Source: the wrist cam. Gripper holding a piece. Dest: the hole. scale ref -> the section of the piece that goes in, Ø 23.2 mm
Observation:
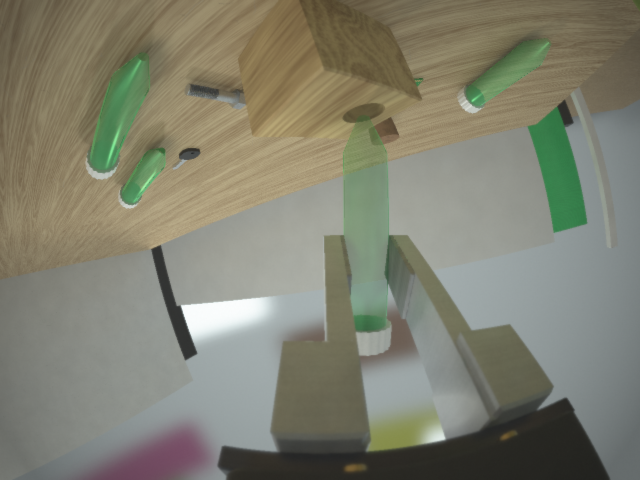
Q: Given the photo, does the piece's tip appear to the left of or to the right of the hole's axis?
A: Left

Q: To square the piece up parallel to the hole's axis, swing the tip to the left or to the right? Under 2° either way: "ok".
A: Left

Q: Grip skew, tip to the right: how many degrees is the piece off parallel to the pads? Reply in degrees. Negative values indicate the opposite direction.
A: 0.0

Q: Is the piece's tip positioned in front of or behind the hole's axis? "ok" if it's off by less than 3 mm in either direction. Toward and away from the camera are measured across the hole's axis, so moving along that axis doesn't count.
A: ok
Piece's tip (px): x=363, y=117
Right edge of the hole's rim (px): x=384, y=107
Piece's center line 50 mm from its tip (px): x=366, y=208
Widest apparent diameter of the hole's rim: 44 px
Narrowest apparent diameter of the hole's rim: 16 px
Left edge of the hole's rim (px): x=342, y=119
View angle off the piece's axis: 66.2°
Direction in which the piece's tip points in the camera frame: [0.00, -1.00, -0.04]
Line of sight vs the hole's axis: 67.7°
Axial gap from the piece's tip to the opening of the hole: 2.2 mm
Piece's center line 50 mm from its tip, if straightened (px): x=389, y=205
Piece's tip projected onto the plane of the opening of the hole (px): x=362, y=113
